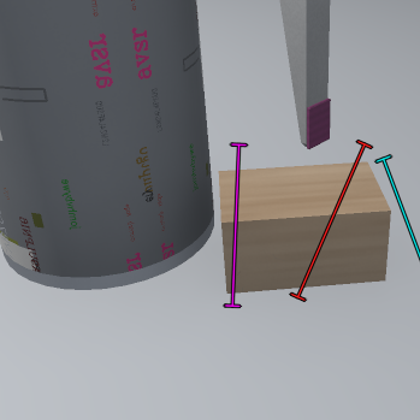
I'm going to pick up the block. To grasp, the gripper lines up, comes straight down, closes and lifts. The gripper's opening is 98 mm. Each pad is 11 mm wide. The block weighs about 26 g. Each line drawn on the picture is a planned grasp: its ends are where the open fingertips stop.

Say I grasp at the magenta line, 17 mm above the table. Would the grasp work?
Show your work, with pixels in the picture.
Open fingertips: (238, 144) and (232, 305)
Way in: clear.
The fingers overlap it by 9 mm from their tips.
Width at the pads: 32 mm
Once gripped, the pads press on it head-on.
Weight: about 26 g
Center of mass: (300, 224), 22 mm horizontally from the middle of where it's gripped
The pads can hold that.
Answer: Yes
